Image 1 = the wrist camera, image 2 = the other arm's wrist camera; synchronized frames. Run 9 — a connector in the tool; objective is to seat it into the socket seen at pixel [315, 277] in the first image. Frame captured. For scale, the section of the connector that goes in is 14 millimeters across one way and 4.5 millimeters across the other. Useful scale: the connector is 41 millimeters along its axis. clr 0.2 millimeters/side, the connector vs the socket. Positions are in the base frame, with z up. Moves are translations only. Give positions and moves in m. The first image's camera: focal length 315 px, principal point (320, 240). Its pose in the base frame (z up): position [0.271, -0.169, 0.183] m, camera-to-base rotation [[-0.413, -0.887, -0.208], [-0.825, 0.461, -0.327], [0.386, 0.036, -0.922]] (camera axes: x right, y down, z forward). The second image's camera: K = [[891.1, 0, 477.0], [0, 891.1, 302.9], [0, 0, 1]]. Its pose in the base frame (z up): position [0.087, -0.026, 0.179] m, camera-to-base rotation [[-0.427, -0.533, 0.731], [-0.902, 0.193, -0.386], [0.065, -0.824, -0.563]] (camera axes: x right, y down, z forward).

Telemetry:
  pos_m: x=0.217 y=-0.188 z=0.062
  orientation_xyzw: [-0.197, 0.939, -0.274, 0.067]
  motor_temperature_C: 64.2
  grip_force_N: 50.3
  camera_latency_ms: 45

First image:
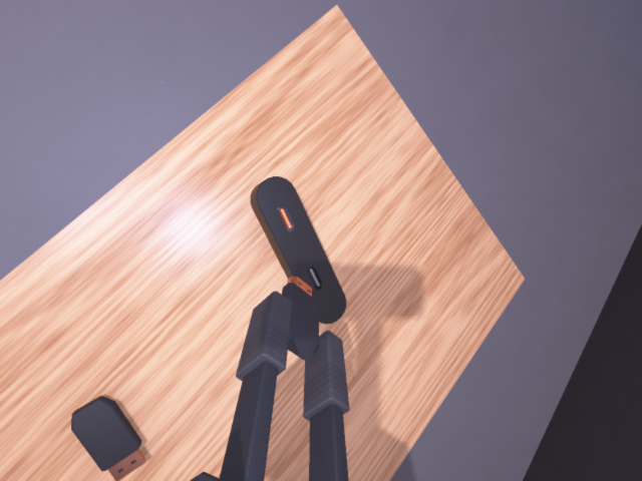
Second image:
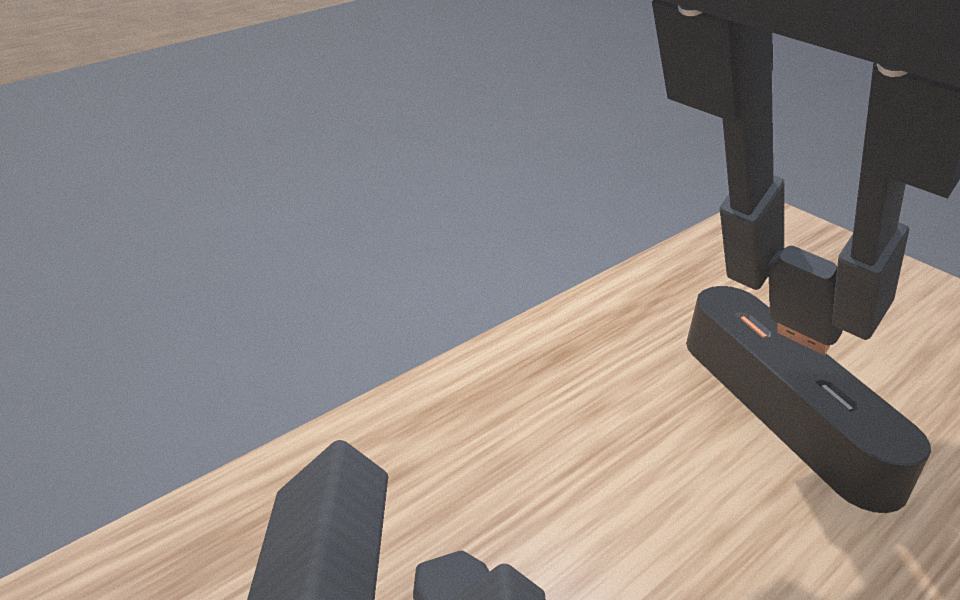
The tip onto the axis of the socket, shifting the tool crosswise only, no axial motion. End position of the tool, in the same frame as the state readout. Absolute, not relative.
x=0.210 y=-0.201 z=0.062
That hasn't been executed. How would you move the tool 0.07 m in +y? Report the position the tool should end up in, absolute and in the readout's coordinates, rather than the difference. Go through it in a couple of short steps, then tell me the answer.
Now at x=0.217 y=-0.188 z=0.062
Move by x=0.000 y=0.070 z=0.000
x: 0.217 + 0.000 = 0.217
y: -0.188 + 0.070 = -0.118
z: 0.062 + 0.000 = 0.062
Answer: x=0.217 y=-0.118 z=0.062
